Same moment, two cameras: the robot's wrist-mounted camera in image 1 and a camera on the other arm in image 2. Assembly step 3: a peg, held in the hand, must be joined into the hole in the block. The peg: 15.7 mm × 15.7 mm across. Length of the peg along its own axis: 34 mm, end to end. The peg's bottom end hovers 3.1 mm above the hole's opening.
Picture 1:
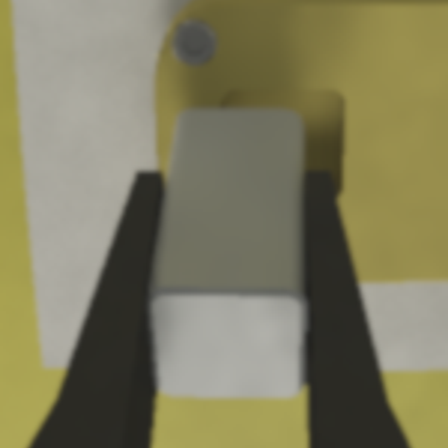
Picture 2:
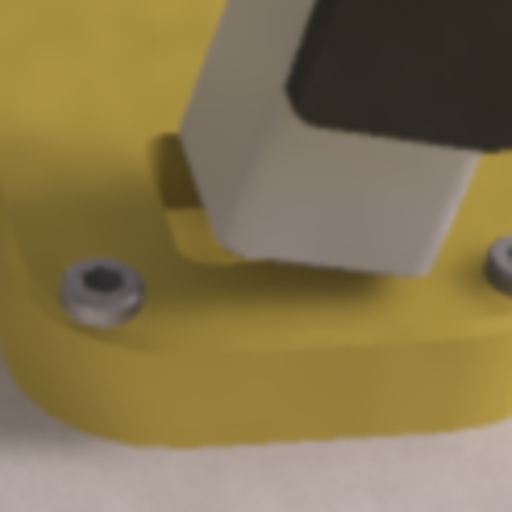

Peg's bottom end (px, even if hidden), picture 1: (240, 159)
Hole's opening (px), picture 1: (283, 147)
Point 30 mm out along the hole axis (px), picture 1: (286, 250)
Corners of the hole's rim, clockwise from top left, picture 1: (221, 88), (345, 88), (342, 202), (222, 202)
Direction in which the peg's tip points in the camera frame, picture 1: [0.02, -0.46, 0.89]
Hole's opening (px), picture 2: (270, 192)
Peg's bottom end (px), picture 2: (300, 202)
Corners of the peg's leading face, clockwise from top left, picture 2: (180, 128), (371, 153), (424, 279), (223, 254)
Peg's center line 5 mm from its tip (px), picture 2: (323, 144)
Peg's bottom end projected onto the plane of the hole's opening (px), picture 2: (295, 238)
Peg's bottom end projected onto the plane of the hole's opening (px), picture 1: (240, 150)
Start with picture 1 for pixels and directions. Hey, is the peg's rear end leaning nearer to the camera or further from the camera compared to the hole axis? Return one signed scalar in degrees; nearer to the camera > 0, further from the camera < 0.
-13
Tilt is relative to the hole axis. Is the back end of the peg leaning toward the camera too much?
No
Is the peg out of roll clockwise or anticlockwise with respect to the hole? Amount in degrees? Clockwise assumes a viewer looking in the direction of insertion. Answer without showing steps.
0 deg
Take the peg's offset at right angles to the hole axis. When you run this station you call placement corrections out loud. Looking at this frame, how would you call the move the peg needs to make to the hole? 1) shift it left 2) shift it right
2
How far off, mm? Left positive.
5.5 mm
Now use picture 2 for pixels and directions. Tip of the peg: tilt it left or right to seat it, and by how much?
Right by 12°
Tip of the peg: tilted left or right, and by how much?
Left by 12°
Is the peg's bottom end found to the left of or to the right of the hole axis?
Right
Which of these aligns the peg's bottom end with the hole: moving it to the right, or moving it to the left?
Left
